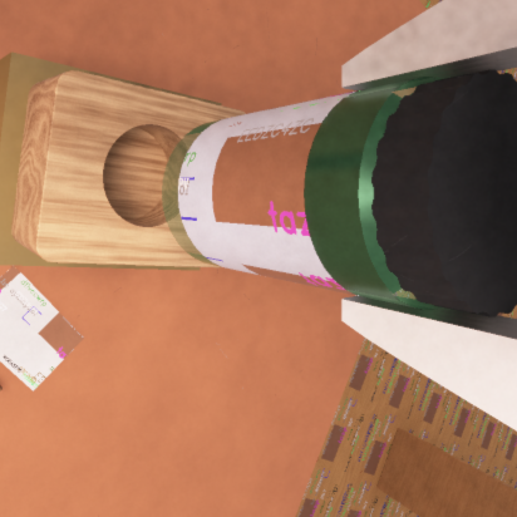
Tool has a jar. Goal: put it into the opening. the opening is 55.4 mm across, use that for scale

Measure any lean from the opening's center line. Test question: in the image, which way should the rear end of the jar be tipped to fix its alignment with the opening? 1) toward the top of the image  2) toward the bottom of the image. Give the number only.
2
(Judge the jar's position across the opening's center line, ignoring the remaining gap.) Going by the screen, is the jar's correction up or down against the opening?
The correction is up on the screen.
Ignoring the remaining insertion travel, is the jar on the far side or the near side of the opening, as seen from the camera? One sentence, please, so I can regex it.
It is on the near side.
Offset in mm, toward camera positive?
18.5 mm
